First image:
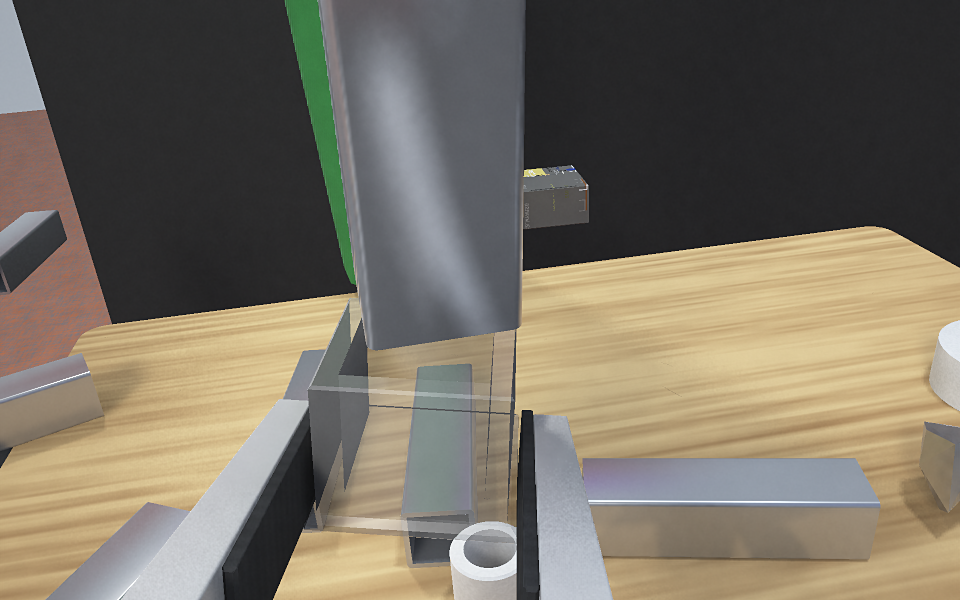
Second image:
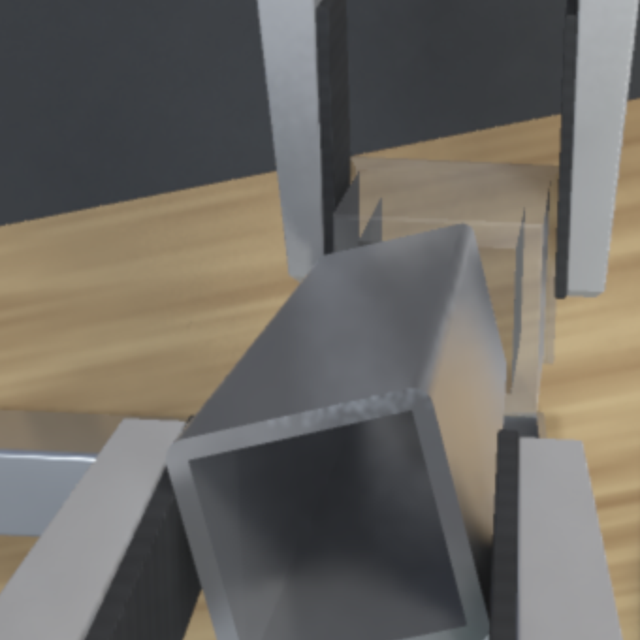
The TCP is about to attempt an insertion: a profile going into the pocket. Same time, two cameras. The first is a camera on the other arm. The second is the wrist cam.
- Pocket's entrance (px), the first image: [423, 342]
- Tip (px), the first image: [433, 295]
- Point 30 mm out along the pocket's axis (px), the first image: [424, 138]
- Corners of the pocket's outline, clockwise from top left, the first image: [366, 306], [495, 314], [490, 383], [338, 374]
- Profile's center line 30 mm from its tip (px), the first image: [419, 78]
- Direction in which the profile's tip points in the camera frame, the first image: [0.02, 0.82, 0.57]
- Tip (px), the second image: [411, 316]
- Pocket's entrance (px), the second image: [435, 318]
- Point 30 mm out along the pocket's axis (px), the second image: [404, 418]
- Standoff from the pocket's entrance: 9.5 mm
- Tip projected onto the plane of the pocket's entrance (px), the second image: [421, 290]
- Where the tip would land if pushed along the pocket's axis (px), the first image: [433, 356]
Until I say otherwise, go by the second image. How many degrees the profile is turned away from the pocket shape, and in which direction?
15° counterclockwise
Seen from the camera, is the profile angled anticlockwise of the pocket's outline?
Yes
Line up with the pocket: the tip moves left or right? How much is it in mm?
Right, 2.9 mm
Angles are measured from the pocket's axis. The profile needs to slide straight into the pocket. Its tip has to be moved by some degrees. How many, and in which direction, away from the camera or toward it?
10 degrees, toward the camera.
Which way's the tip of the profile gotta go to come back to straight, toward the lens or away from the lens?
Toward
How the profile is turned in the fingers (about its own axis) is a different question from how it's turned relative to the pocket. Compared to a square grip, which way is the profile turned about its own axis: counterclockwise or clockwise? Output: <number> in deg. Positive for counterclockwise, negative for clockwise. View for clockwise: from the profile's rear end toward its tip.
16
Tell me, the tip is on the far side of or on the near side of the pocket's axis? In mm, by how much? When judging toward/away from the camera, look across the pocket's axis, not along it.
Near side, 3.2 mm
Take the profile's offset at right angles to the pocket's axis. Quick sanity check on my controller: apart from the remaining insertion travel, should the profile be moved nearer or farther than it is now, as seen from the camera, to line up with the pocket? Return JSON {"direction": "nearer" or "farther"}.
{"direction": "farther"}
